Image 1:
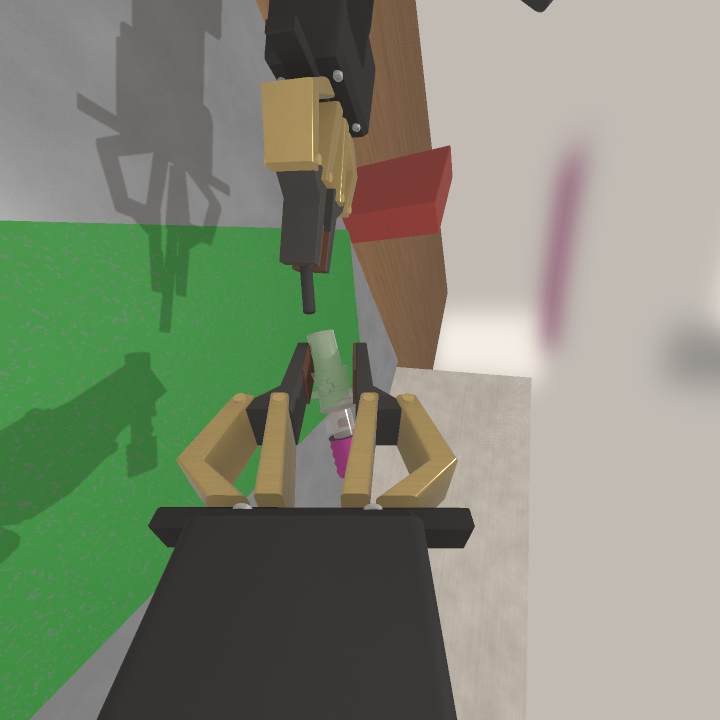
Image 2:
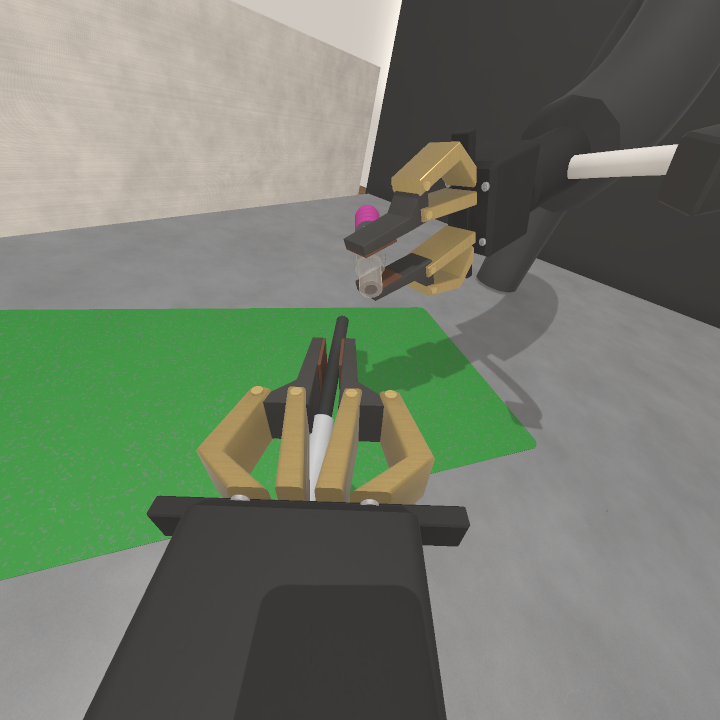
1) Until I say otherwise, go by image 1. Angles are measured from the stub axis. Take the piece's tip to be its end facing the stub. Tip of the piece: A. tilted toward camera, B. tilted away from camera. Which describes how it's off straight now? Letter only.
A

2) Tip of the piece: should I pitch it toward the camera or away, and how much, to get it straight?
Away, 3°

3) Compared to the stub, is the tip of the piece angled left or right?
Left.

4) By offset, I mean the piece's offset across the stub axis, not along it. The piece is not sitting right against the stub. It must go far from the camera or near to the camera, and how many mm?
Far from the camera, by 18 mm.

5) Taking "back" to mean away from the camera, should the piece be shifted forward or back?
back

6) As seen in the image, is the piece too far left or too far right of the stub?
Too far right

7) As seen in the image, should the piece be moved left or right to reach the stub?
Left

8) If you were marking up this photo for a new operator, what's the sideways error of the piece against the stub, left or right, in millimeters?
Right, 5 mm
